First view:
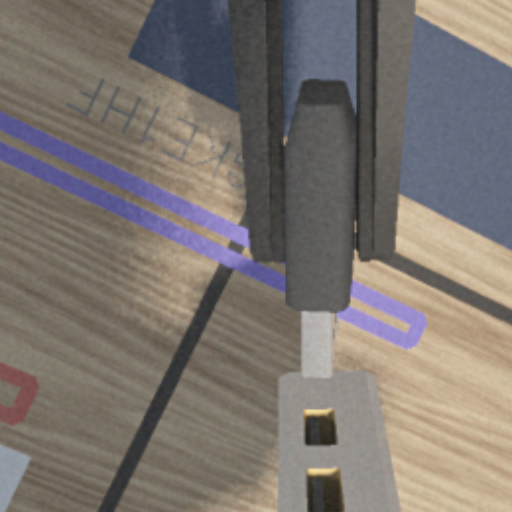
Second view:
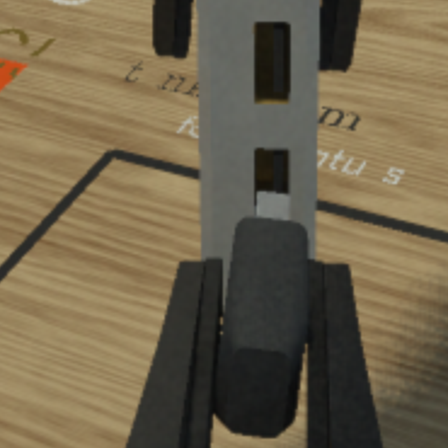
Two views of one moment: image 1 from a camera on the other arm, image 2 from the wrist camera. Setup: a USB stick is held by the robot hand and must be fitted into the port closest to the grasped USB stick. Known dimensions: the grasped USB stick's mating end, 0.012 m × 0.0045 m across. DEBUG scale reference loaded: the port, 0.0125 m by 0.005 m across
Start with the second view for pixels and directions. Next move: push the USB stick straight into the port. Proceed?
Not yet. Tilt the USB stick's rear end 11° away from the camera, pivoting on its tip. Twist it 6° counterclockwise, as seen from its rear end. Then guide it straight in.
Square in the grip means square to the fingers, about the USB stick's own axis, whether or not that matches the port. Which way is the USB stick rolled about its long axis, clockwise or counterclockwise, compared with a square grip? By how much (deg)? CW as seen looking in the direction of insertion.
Clockwise, 6°
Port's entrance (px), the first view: x=320, y=426
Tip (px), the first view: x=319, y=355
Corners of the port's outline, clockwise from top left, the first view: x=303, y=409, x=334, y=408, x=338, y=445, x=304, y=446
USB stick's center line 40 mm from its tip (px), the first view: x=322, y=106
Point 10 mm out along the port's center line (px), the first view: x=319, y=367
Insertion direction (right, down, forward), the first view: [0.00, 0.95, 0.31]
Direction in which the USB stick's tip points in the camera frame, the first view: [-0.01, 0.87, 0.49]
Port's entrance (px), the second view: x=271, y=187
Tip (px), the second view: x=269, y=234
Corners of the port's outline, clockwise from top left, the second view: x=253, y=148, x=289, y=148, x=288, y=225, x=253, y=224
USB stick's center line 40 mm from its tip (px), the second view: x=258, y=383
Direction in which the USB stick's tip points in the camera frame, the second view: [0.04, -0.16, 0.99]
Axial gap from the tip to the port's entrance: 11.8 mm
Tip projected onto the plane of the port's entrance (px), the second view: x=271, y=187
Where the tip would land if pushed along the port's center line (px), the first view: x=320, y=426
